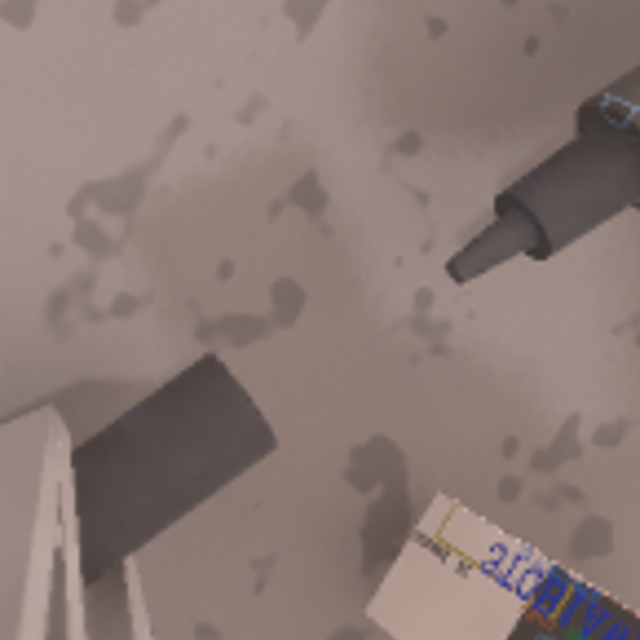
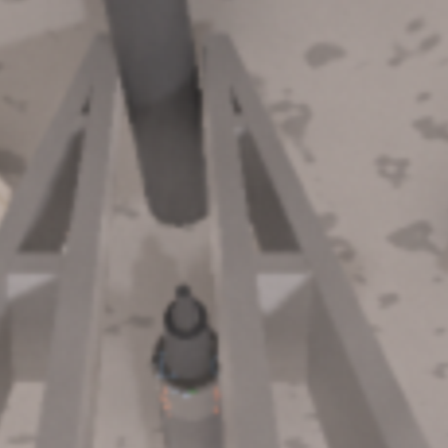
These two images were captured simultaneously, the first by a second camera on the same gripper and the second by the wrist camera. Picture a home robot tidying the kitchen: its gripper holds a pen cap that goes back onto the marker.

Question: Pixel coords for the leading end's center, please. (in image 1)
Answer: (244, 399)
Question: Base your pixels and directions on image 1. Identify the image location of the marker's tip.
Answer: (453, 273)
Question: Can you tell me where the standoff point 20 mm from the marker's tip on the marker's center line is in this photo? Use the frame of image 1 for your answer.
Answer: (298, 380)
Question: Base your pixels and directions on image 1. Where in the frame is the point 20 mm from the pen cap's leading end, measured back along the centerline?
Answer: (83, 515)
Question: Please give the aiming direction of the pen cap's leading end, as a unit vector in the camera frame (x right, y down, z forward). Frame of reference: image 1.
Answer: [0.81, -0.58, 0.06]
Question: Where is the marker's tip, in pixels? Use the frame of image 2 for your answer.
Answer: (183, 291)
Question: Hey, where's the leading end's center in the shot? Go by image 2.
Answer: (182, 198)
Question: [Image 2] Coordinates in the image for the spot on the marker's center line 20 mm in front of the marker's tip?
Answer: (177, 225)
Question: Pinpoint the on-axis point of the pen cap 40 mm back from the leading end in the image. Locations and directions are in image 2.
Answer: (147, 9)
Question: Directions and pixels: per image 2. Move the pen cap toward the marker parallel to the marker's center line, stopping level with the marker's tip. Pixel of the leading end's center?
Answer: (189, 285)
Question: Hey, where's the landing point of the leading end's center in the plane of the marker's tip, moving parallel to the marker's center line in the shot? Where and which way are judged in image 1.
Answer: (443, 262)
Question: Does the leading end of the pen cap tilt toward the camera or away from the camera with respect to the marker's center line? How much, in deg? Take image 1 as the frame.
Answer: toward, 6°
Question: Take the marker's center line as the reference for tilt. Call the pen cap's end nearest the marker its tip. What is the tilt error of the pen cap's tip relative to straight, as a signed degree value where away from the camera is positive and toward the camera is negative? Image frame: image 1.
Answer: -6°
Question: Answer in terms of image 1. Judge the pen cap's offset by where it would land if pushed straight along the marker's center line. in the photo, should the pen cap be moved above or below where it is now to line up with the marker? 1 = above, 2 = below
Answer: 2
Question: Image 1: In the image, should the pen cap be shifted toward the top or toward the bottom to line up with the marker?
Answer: Toward the bottom
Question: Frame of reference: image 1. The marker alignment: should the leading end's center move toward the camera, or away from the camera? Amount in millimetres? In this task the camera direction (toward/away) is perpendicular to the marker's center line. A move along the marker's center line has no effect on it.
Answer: toward, 0.5 mm
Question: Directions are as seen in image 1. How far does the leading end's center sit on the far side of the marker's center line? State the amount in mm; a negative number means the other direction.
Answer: 0.5
